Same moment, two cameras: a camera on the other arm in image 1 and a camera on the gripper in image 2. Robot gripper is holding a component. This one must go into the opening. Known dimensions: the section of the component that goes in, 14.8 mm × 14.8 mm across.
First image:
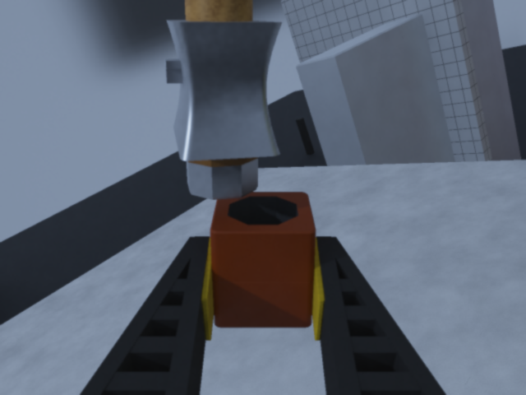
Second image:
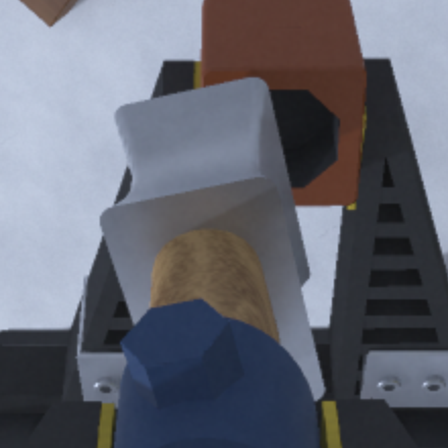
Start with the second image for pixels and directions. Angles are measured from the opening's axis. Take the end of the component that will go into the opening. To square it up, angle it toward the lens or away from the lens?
Toward the lens

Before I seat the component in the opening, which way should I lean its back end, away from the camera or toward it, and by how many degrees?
Away from the camera, by 2 degrees.

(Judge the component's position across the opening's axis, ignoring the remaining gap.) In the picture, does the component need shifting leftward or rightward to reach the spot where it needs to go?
It needs shifting rightward.

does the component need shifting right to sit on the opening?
yes

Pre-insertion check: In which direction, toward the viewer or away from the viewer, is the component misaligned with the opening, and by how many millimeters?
Toward the viewer, 1.0 mm

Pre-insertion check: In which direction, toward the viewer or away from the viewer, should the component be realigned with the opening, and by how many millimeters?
Away from the viewer, 1.0 mm
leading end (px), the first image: (222, 187)
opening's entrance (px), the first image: (263, 209)
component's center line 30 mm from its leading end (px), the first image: (218, 46)
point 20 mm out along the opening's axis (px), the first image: (263, 122)
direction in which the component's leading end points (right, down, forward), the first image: [-0.01, 0.93, 0.35]
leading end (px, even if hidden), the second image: (216, 156)
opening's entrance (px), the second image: (281, 140)
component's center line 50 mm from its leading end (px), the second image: (218, 400)
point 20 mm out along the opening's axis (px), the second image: (289, 222)
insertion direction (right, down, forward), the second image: [0.01, -0.60, 0.80]
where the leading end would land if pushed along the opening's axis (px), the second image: (216, 137)
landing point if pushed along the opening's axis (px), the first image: (223, 208)
